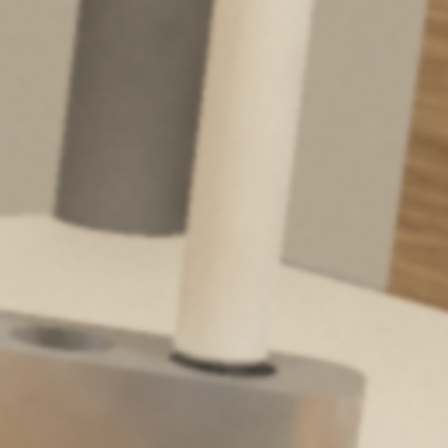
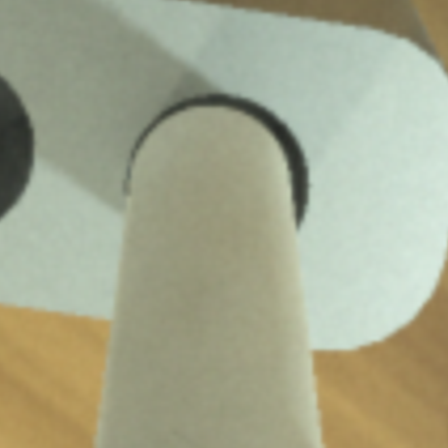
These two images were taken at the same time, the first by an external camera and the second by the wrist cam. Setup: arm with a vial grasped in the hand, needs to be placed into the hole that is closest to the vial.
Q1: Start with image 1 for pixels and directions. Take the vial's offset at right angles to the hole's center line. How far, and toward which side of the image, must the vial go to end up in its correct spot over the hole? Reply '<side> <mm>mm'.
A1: right 0.8mm
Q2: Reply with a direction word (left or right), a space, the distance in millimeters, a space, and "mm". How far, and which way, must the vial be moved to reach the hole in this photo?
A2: right 0.8 mm
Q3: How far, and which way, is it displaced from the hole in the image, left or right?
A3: 0.8 mm left
